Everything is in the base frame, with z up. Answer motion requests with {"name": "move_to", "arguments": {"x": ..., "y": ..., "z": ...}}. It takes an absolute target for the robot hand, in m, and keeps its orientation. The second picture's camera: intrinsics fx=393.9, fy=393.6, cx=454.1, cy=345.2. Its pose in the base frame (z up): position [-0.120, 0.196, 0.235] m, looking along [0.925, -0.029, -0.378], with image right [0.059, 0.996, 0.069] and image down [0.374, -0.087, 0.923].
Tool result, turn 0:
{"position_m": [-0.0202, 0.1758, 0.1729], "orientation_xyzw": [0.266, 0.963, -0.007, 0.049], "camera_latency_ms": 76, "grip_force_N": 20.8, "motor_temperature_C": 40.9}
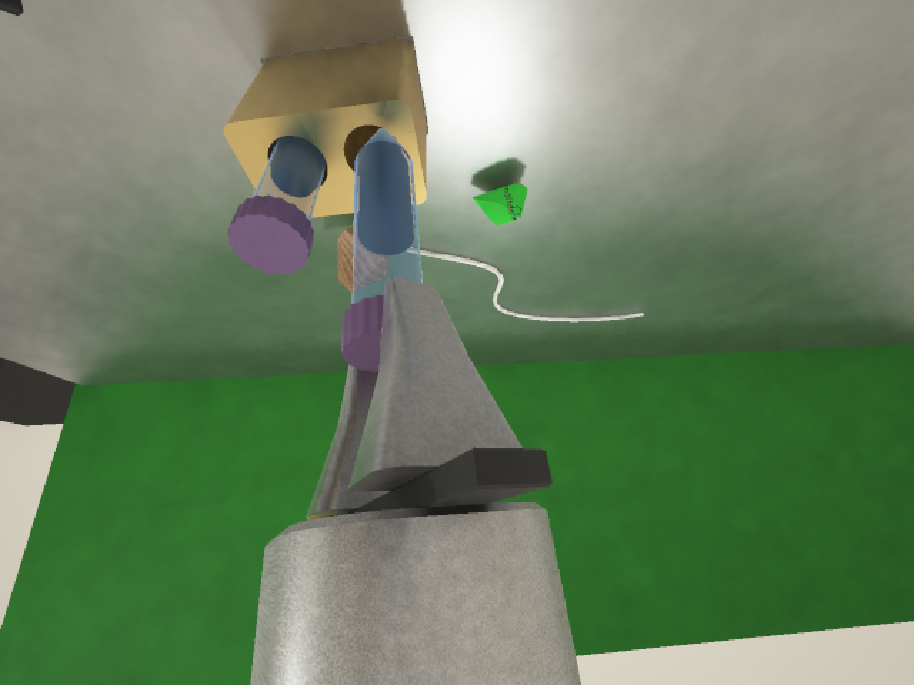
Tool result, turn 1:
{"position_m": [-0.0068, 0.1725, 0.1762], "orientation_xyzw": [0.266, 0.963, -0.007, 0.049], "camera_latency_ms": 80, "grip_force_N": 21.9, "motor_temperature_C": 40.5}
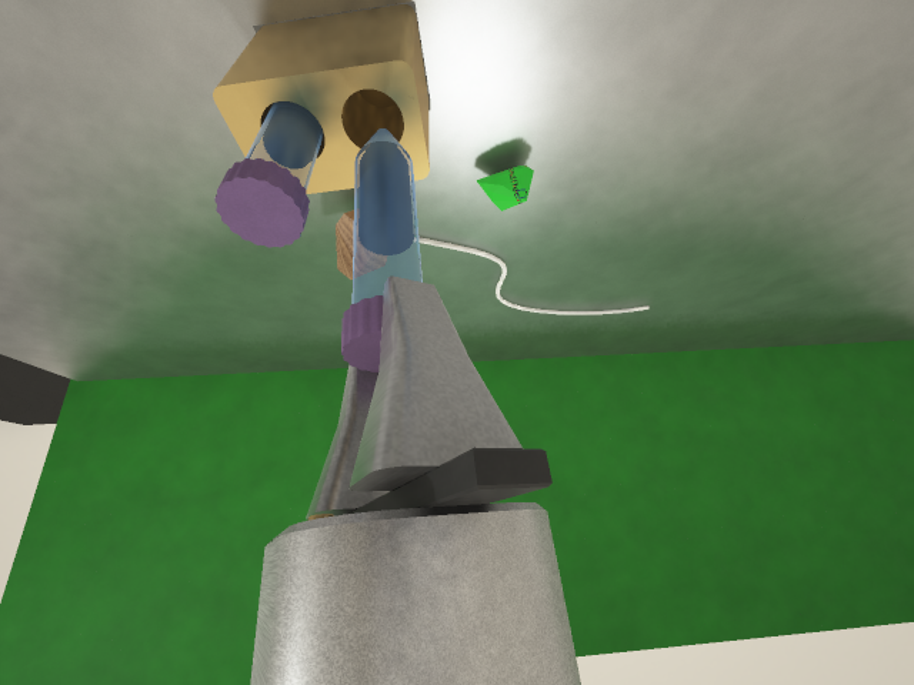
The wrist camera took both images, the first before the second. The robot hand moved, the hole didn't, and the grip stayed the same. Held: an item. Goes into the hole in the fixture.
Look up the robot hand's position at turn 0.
[-0.0202, 0.1758, 0.1729]

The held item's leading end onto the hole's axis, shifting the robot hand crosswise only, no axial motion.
{"name": "move_to", "arguments": {"x": -0.0088, "y": 0.1680, "z": 0.1757}}

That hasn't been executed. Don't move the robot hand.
{"name": "move_to", "arguments": {"x": -0.0068, "y": 0.1725, "z": 0.1762}}
